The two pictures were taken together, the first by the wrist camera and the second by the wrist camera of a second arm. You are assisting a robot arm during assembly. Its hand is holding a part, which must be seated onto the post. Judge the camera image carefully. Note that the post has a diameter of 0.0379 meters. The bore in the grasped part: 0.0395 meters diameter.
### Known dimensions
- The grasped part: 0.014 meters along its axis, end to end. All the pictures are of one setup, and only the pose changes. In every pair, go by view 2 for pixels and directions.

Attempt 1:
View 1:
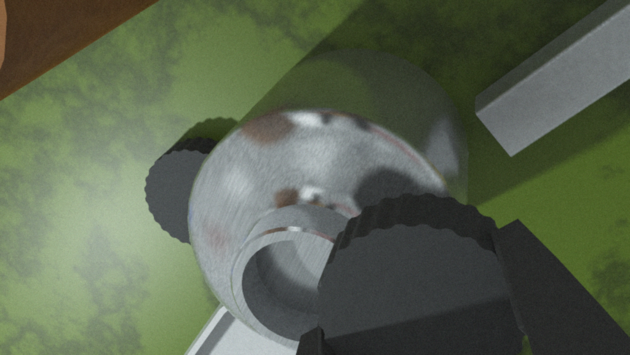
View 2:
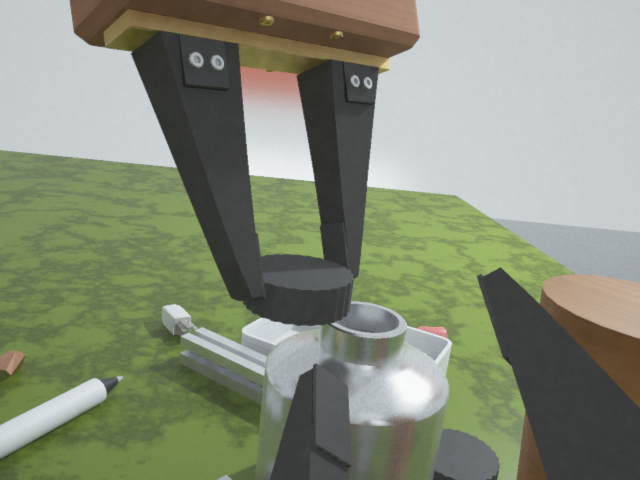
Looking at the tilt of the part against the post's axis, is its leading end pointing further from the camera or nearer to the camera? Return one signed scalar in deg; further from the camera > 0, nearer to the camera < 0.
0

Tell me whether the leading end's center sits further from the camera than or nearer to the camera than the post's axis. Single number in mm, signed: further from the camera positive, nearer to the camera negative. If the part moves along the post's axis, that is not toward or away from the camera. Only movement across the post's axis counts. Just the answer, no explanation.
-19.2

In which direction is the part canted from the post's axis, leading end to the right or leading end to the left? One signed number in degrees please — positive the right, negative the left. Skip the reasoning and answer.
0

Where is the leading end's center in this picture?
(296, 303)

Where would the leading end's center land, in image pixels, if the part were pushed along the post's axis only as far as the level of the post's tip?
(293, 326)

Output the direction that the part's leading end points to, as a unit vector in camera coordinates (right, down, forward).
[-0.11, 0.96, 0.26]

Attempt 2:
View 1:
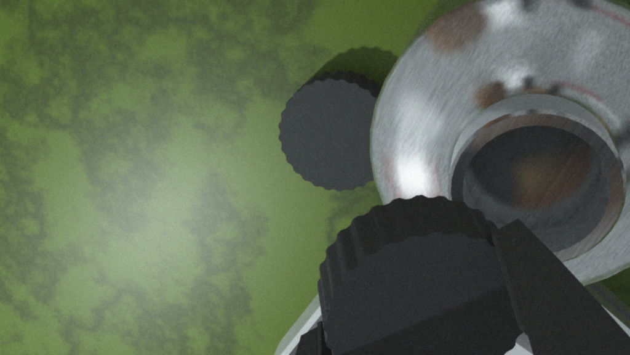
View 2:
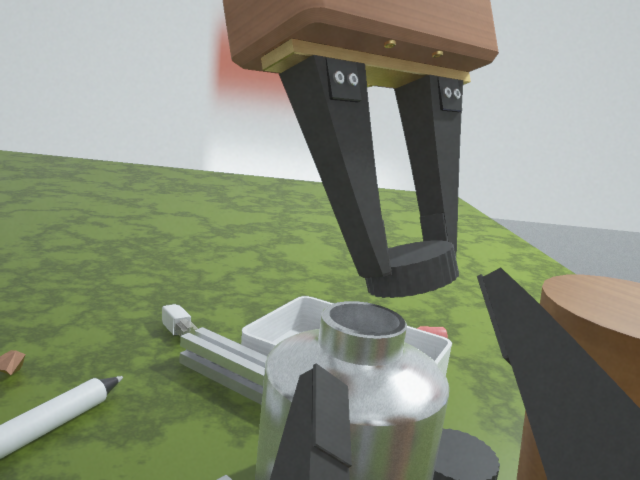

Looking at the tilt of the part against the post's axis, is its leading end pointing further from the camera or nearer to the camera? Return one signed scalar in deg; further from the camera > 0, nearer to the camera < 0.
-2

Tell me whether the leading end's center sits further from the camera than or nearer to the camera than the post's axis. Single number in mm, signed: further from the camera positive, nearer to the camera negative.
23.8

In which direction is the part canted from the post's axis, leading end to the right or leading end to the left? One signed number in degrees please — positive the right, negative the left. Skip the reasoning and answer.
20

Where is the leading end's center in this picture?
(412, 281)

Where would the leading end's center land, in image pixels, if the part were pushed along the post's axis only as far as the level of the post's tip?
(408, 305)

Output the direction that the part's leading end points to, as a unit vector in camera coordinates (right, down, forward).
[0.23, 0.96, 0.17]

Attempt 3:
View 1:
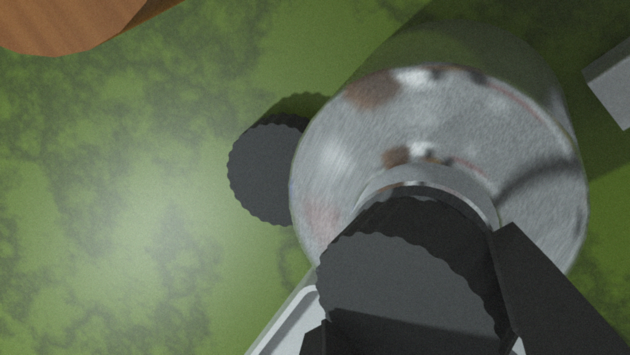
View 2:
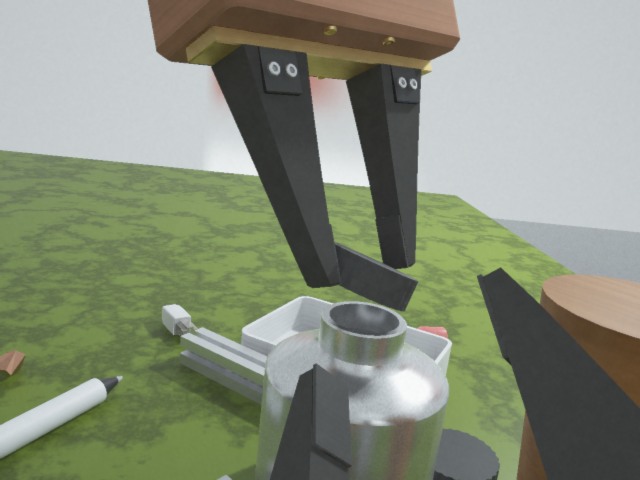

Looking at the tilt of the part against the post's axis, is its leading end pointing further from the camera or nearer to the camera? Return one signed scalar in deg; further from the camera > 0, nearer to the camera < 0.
-15

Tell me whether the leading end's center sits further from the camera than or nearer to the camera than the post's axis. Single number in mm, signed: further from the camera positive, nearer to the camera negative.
-2.0

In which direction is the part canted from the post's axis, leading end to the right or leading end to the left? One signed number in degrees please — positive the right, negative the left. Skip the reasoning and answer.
-17

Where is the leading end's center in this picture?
(358, 289)

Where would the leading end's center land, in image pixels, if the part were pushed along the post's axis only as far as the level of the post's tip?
(354, 317)

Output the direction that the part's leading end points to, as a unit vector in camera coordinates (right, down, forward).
[-0.41, 0.91, 0.04]

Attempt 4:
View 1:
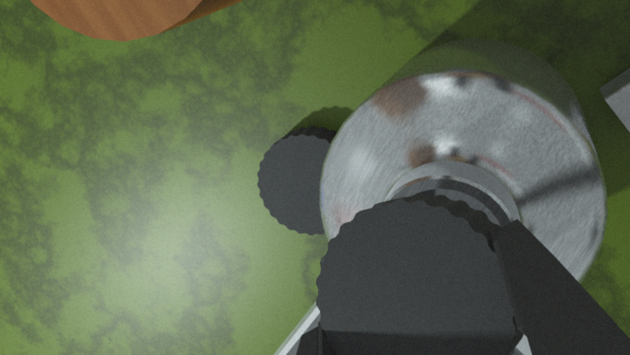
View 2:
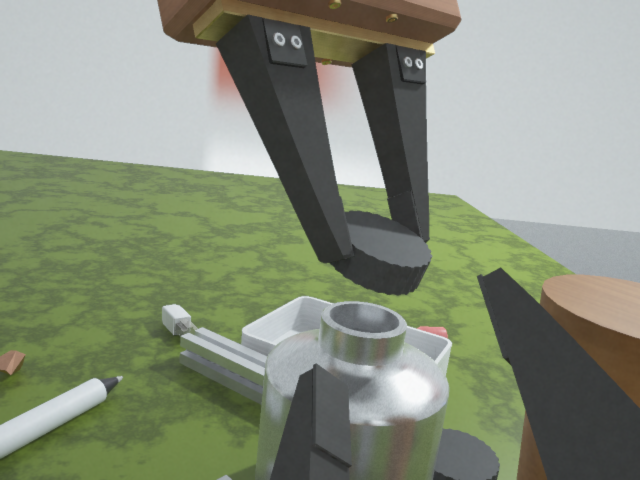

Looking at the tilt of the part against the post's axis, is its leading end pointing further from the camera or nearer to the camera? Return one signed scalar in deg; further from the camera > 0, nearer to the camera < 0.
11

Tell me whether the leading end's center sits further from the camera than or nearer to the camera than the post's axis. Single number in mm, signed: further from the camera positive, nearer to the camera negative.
-0.1

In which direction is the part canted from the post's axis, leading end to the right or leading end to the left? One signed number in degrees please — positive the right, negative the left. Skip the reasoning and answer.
-14

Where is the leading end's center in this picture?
(371, 264)

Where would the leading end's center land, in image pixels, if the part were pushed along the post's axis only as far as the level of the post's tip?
(364, 317)

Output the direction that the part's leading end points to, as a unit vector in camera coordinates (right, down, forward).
[-0.32, 0.83, 0.45]
